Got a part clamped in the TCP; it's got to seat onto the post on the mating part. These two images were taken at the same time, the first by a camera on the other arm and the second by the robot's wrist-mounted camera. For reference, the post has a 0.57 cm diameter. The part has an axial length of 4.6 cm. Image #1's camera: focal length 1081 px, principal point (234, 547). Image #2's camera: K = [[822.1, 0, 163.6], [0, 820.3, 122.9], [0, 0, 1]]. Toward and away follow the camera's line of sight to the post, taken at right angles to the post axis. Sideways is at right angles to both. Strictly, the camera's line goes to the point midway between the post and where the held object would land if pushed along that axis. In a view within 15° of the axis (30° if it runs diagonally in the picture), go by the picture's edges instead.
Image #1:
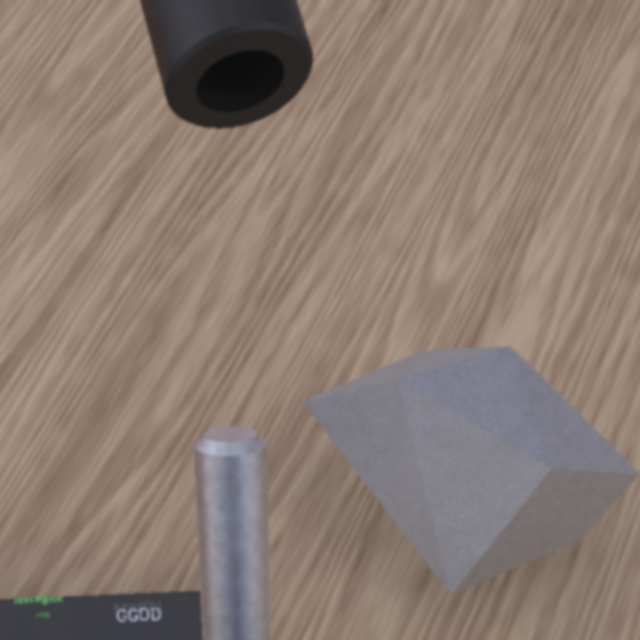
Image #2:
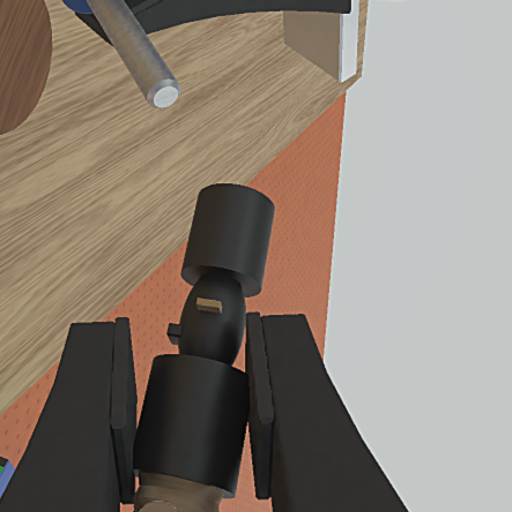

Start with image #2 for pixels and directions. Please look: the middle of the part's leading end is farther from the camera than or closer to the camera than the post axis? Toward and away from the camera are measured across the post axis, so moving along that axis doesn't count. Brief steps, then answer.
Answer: Image #2: leading end at (236, 200), post at (165, 97)
Image #1: leading end at (240, 82), post at (230, 434)
Let g be the gap along the axis, d the offset away from image #2's camera, and s the offset to the right in image #2
s ≈ 0.6 mm
In image #2 it looks 16.6 mm out along the axis: 0.71 g + 0.7 d = 16.6
In image #1 it looks 23.5 mm out along the axis: 0.95 g - 0.08 d - 0.29 s = 23.5
Solving: g = 24.8 mm, d = -1.4 mm
=> closer
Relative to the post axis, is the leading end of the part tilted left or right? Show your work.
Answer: Leading end at (236, 200)
30 mm back along its center line: (190, 433)
If it were straight, that would be at (359, 392)
The difference has a component of 168.8 px left
At about 9.0 px/mm, that's 168.8 / 9.0 = 18.8 mm
Its tail end leans asin(18.8 / 30) = 39° that way, so its leading end points right
=> right
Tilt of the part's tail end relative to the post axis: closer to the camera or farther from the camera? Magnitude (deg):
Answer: farther, 3°
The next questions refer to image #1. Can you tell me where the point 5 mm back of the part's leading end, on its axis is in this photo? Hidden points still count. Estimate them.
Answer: (222, 20)
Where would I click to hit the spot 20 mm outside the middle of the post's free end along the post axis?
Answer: (221, 157)
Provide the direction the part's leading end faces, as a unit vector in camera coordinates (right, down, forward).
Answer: [0.24, 0.94, -0.23]
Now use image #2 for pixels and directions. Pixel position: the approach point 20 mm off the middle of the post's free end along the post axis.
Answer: (221, 184)
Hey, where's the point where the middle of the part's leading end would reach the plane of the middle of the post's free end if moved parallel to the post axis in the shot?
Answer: (165, 89)
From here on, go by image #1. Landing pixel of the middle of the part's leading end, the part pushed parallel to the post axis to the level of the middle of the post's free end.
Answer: (249, 434)
